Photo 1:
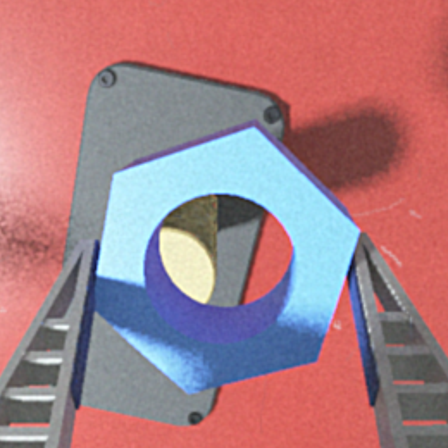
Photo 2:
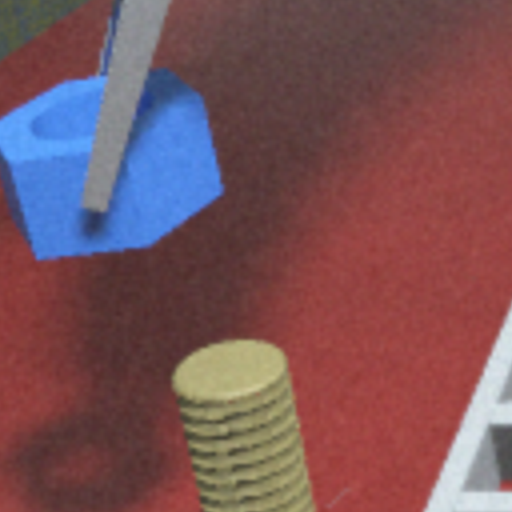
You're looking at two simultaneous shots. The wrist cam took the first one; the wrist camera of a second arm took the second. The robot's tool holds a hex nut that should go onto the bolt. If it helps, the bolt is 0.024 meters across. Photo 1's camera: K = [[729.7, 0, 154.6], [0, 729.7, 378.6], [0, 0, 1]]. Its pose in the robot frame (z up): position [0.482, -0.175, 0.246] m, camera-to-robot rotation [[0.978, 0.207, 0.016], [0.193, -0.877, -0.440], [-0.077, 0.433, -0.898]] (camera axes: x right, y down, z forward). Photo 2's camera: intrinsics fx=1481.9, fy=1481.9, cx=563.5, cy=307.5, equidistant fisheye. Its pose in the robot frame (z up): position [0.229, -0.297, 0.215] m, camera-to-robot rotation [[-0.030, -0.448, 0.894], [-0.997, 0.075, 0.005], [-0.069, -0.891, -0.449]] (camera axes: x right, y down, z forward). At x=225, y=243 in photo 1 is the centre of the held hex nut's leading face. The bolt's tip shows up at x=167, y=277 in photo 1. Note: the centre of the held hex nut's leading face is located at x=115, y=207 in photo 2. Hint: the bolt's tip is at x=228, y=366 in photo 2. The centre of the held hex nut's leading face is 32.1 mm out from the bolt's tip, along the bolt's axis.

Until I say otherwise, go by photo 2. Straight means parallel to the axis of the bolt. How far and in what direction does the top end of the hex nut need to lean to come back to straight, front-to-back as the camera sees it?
3° away from the camera
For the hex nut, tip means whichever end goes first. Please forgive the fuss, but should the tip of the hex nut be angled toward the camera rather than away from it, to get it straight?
Yes
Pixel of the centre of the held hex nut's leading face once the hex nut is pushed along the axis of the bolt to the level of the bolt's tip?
x=145, y=351
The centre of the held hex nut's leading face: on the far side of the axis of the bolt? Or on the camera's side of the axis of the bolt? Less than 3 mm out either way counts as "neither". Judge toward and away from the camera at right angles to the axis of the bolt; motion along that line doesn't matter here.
Far side
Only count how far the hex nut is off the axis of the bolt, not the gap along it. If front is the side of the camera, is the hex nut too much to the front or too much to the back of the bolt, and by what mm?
Too much to the back, 14.4 mm.
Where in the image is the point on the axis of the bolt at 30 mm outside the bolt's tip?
x=202, y=227
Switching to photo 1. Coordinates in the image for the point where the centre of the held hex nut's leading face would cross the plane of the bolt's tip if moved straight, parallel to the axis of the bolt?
x=224, y=205
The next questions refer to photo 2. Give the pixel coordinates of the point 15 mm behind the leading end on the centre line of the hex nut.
x=97, y=138
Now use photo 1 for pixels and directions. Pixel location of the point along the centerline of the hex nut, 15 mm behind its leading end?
x=221, y=262
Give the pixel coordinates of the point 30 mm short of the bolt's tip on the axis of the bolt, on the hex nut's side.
x=157, y=323
